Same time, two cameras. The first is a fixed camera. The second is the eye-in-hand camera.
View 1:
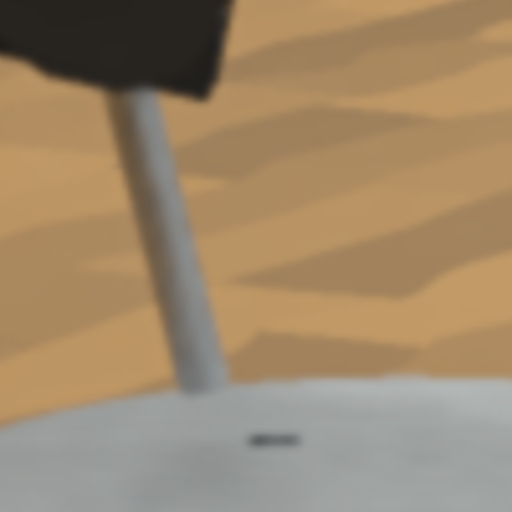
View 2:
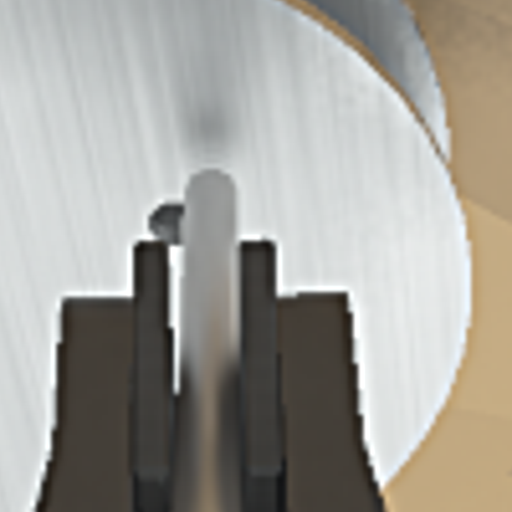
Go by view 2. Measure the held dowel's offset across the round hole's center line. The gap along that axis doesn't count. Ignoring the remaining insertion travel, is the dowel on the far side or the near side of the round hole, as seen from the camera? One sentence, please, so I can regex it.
It is on the near side.
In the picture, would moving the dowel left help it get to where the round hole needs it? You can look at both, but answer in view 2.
Yes
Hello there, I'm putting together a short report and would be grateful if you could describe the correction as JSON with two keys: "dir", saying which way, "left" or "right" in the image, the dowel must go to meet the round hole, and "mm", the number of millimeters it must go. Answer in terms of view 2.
{"dir": "left", "mm": 3}
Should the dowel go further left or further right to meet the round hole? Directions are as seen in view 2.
left
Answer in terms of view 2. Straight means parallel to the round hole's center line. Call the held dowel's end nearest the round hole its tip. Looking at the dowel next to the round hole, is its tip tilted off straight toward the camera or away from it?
Its tip is tilted off away from the camera.
